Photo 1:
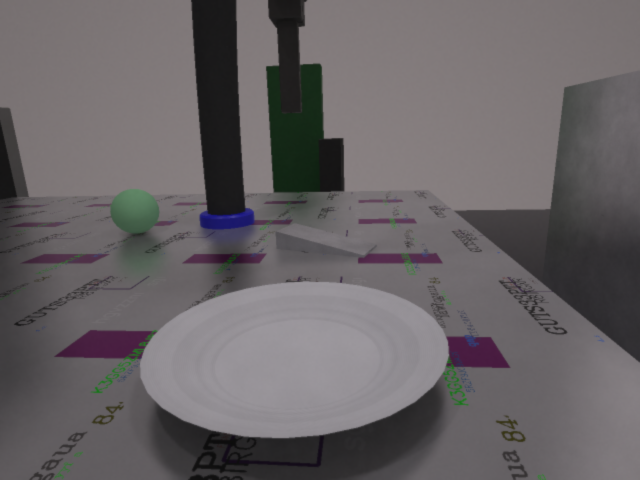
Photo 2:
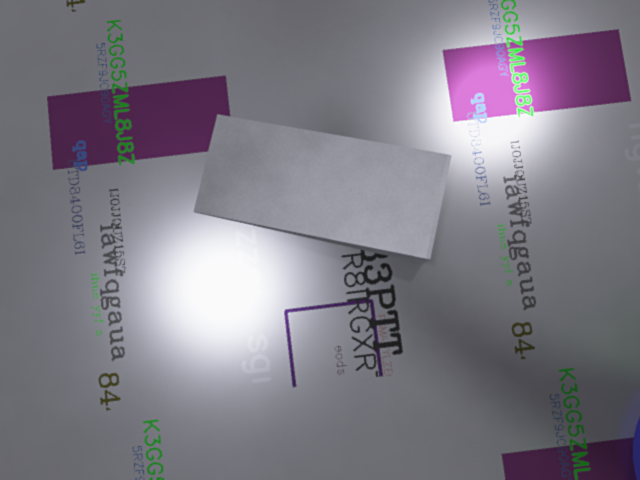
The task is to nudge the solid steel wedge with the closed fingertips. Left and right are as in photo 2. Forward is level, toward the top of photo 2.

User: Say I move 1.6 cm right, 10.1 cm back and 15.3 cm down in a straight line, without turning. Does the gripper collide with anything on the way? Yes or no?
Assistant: Yes
